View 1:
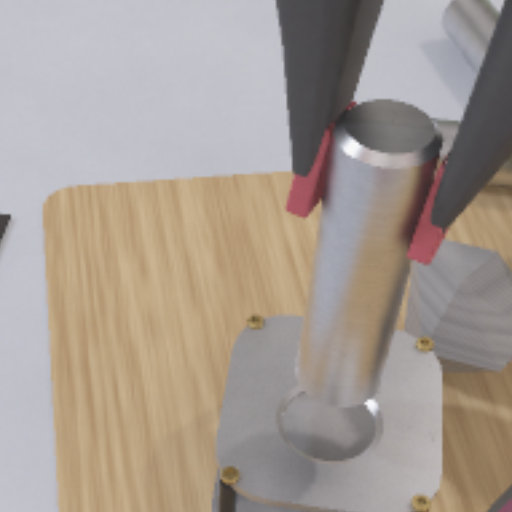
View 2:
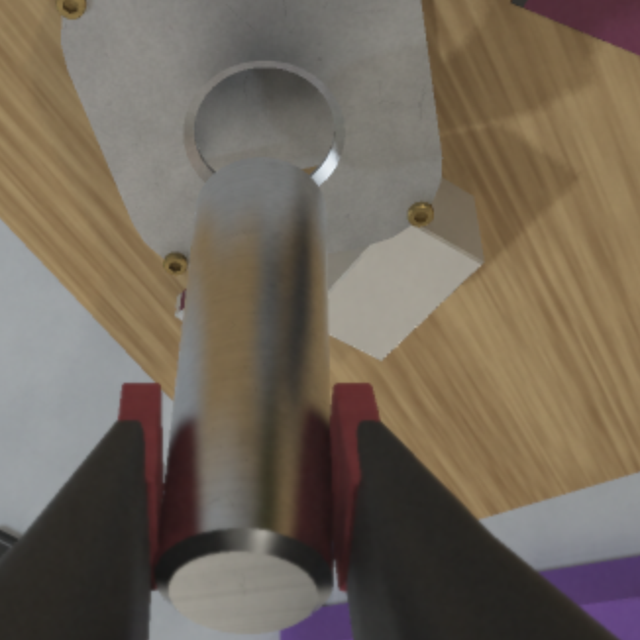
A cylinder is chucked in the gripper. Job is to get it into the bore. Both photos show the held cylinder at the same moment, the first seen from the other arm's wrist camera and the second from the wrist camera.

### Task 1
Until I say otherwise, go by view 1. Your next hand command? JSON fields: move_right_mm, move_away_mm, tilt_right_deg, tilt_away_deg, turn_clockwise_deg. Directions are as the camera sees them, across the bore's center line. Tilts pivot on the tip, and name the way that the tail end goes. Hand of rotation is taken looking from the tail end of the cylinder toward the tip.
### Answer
{"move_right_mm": 0.2, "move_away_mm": 1.2, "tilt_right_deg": 0, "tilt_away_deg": -1, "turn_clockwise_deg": 0}
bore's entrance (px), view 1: [329, 420]
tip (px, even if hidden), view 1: [337, 378]
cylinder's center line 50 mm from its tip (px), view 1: [366, 236]
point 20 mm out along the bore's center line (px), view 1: [339, 374]
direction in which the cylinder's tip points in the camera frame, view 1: [-0.01, 0.65, 0.76]
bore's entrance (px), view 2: [263, 137]
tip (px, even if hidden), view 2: [260, 208]
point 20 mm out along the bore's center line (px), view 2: [260, 203]
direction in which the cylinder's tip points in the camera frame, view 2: [0.06, -0.78, 0.62]
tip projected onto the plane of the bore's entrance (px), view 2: [263, 143]
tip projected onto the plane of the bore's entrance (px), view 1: [328, 423]
